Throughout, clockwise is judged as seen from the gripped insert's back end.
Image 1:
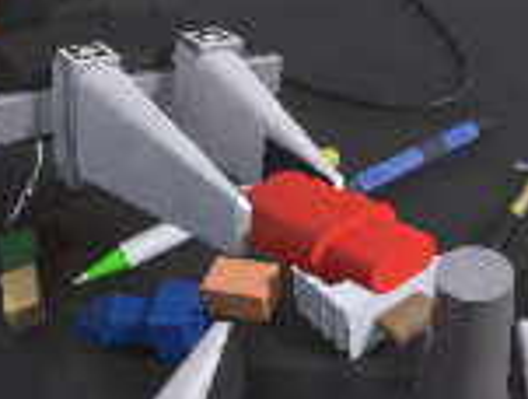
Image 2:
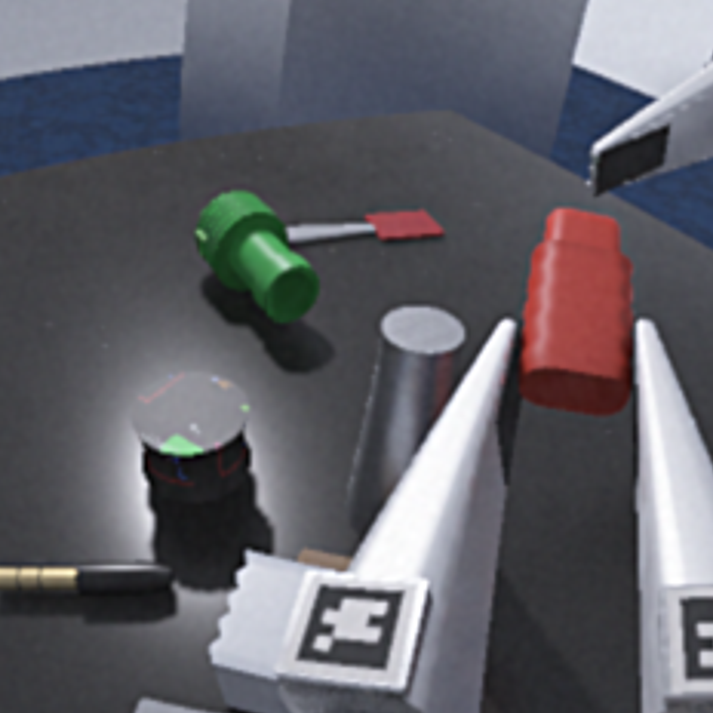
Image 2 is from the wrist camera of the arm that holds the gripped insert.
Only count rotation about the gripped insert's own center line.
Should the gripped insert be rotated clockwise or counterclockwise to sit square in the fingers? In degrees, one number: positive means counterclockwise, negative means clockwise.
15.3
